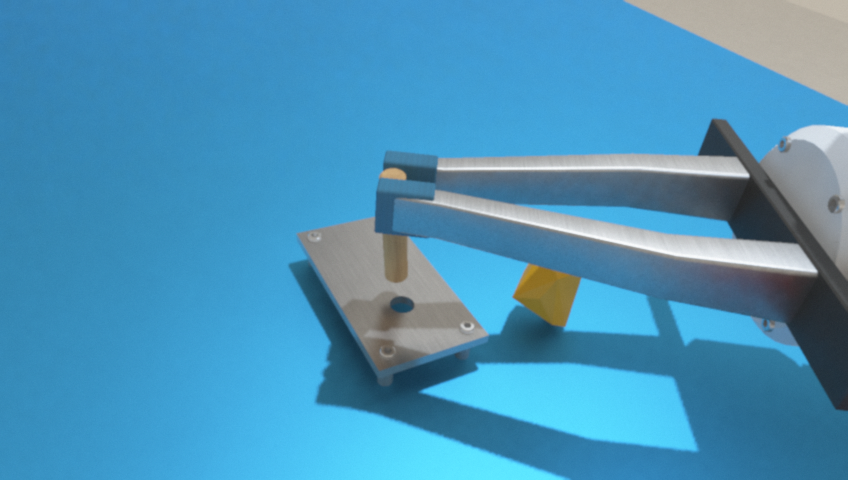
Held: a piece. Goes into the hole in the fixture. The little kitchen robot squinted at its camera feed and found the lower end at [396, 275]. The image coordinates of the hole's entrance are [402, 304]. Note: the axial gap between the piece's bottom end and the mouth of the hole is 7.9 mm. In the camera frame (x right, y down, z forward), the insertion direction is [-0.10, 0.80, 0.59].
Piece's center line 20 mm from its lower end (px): [394, 232]
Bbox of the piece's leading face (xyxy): [386, 269, 406, 282]
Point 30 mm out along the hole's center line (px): [410, 235]
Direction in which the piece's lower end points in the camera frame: [0.01, 0.74, 0.67]
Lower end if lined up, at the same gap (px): [404, 287]
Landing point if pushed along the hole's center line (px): [394, 292]
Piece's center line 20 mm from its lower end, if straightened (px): [401, 229]
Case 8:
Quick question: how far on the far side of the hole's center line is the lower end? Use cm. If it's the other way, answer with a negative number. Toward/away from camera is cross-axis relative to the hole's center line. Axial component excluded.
+0.57
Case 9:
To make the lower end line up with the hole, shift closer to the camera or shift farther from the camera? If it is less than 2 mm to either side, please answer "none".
Closer
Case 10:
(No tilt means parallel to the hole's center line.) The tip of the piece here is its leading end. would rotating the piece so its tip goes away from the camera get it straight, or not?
no
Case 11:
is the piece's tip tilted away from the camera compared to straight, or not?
yes
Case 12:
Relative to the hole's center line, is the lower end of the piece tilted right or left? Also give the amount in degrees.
6° right
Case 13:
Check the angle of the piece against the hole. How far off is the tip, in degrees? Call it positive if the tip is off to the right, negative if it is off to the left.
+6°
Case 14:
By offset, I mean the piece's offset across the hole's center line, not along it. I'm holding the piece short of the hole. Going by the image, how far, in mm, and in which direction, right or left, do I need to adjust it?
3.1 mm, right
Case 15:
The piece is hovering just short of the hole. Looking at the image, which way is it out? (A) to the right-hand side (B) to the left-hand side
B
